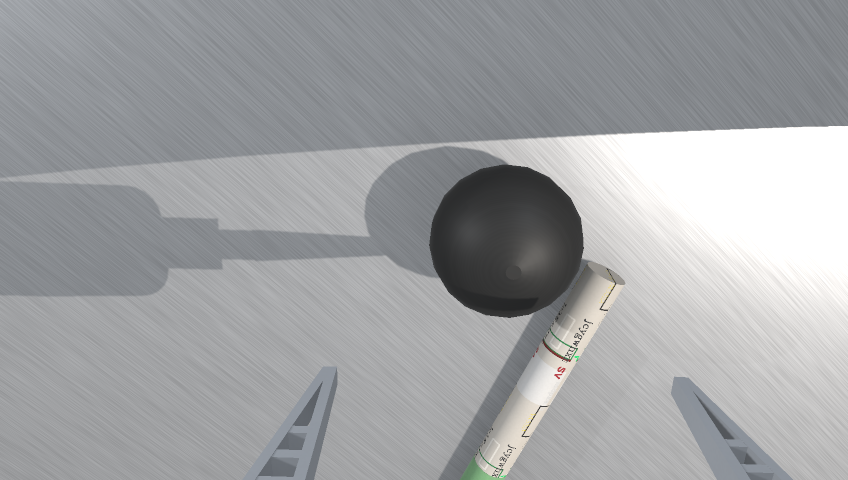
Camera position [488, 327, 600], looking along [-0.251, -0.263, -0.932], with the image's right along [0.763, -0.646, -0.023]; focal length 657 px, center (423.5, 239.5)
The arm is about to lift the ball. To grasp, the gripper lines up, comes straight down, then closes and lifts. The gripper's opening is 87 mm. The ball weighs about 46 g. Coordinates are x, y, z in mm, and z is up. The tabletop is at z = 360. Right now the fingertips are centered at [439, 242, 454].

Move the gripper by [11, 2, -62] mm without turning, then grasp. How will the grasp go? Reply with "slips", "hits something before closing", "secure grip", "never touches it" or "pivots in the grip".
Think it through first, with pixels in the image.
Open fingertips: [382, 253] and [637, 260]
Their height above the table: 32 mm
Way in: clear.
The fingers overlap it by 21 mm from their tips.
Width at the pads: 51 mm
Once gripped, the pads press on it about 10° from head-on.
Weight: about 46 g
Center of mass: [505, 241], 3 mm horizontally from the middle of where it's gripped
The pads can hold that.
Answer: secure grip

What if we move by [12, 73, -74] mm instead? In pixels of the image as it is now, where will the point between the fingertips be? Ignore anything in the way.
[377, 90]

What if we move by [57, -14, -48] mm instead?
[661, 225]

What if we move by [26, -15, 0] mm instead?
[621, 365]

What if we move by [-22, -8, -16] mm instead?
[457, 408]
